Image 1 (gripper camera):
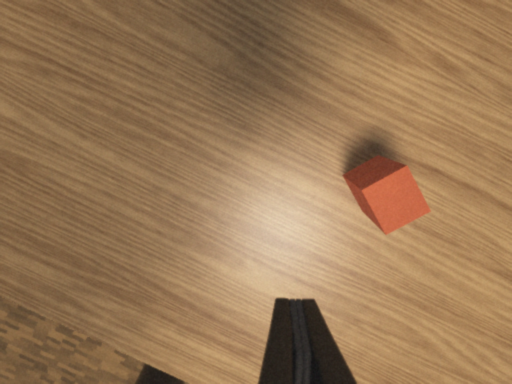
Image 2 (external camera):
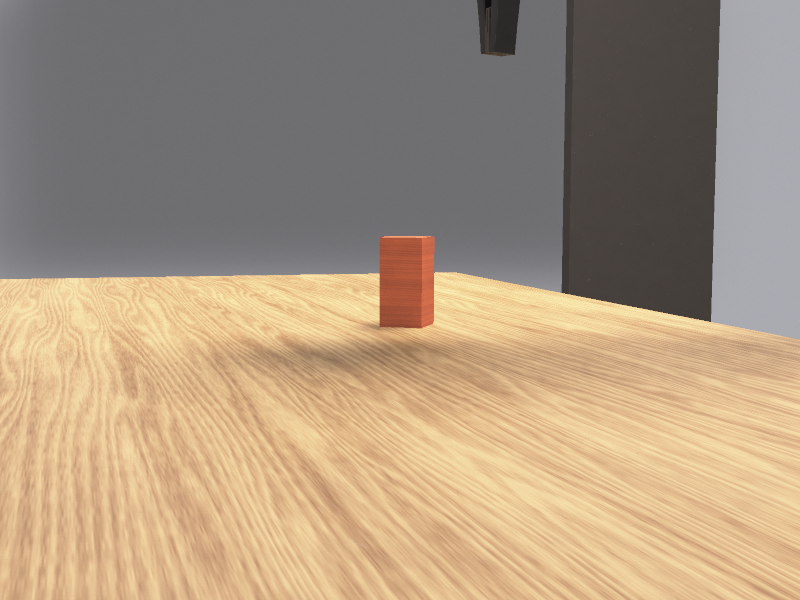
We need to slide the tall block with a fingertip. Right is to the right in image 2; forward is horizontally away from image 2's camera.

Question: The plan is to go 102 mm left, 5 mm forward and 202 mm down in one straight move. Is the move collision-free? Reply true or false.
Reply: false
